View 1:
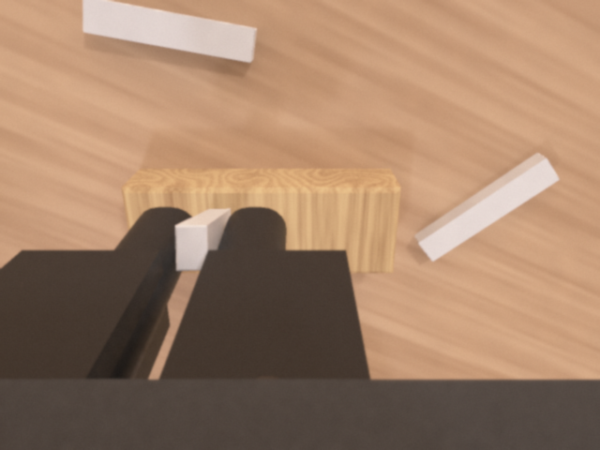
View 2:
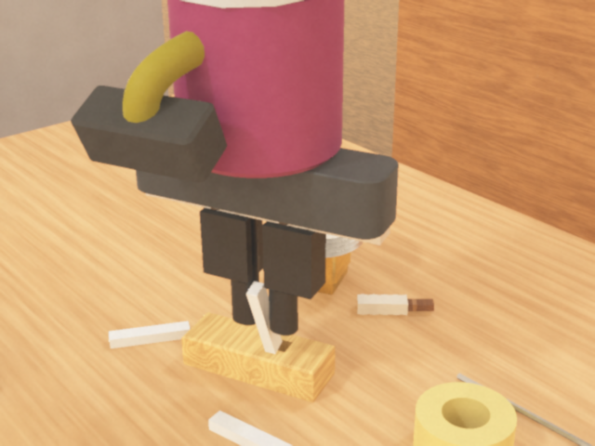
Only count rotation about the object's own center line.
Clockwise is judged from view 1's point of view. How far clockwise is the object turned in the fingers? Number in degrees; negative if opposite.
-0.4
